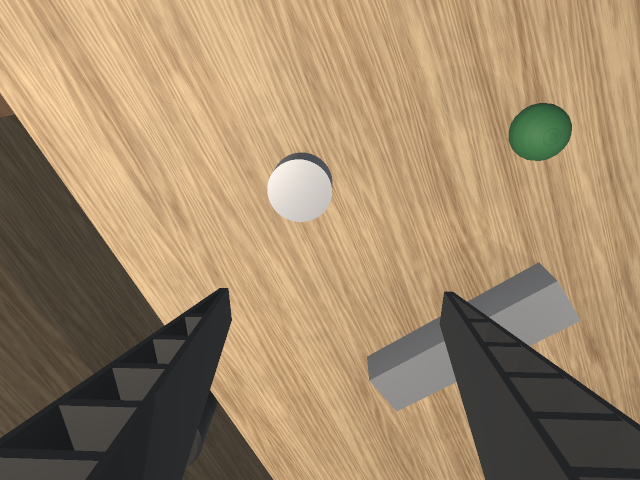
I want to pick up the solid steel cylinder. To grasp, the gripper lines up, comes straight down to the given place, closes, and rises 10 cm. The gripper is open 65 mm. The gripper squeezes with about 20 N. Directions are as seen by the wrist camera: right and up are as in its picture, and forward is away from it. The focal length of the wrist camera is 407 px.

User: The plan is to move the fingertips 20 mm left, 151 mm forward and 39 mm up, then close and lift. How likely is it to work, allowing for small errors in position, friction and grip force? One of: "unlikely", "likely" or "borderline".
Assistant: borderline

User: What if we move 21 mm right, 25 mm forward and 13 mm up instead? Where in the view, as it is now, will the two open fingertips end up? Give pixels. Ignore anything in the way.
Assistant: (302, 258) and (479, 260)

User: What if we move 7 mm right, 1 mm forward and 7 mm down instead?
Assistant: (251, 325) and (462, 329)
